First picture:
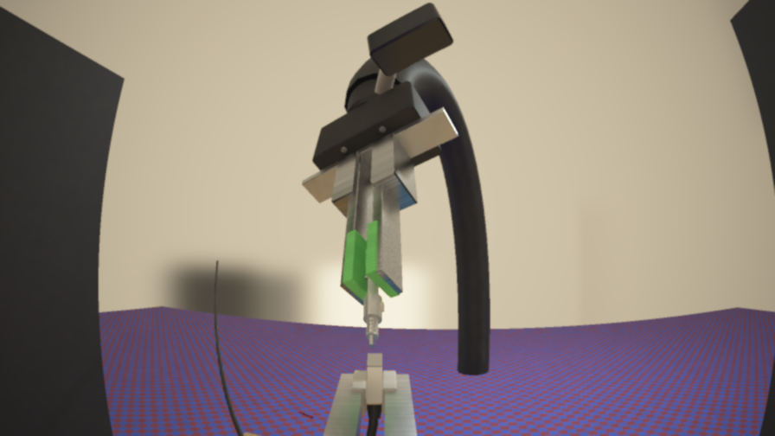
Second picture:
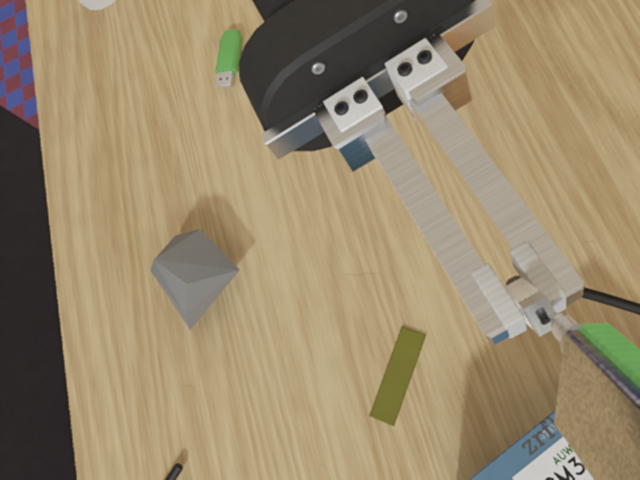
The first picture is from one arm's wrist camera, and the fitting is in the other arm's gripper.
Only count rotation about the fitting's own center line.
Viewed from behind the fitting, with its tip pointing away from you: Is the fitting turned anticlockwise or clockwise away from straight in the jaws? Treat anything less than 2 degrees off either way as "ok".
anticlockwise
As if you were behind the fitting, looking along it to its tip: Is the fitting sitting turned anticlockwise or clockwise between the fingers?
anticlockwise
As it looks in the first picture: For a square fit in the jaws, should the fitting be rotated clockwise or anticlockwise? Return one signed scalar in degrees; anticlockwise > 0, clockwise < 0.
24
